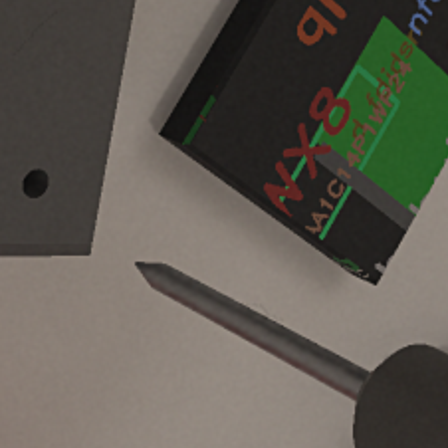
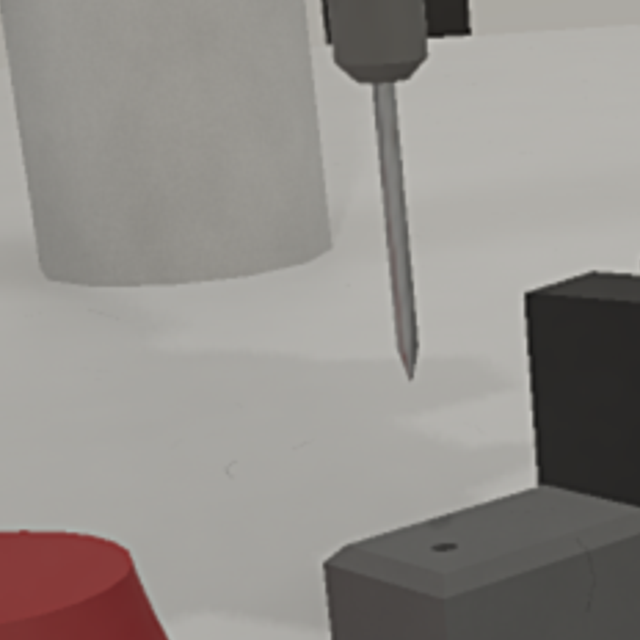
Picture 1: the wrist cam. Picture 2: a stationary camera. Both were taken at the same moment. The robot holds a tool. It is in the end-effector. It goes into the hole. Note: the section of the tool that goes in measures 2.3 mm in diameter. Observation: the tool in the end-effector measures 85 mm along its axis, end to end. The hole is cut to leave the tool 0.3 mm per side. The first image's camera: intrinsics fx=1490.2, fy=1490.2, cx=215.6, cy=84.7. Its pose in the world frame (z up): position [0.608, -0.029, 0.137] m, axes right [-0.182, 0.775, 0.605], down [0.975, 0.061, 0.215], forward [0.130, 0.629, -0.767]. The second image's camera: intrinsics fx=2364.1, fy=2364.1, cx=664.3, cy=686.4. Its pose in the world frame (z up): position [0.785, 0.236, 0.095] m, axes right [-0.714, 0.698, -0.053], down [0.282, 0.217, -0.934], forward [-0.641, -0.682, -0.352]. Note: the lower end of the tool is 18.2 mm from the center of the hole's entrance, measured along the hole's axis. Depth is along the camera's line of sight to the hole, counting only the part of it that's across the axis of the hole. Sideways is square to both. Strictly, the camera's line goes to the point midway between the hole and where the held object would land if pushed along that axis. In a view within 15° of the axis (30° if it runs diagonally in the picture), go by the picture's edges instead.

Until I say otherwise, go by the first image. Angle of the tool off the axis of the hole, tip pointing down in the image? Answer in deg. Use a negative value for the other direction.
0
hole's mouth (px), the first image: (35, 183)
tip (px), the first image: (136, 263)
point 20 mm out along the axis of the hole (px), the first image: (158, 247)
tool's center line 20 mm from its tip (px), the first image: (289, 346)
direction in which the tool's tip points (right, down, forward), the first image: [-0.61, -0.21, 0.77]
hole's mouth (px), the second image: (444, 547)
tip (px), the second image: (410, 381)
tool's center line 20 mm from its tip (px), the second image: (392, 183)
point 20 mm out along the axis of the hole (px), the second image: (428, 360)
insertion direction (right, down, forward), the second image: [0.05, 0.93, 0.35]
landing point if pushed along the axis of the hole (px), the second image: (426, 550)
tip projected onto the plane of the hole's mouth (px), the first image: (26, 203)
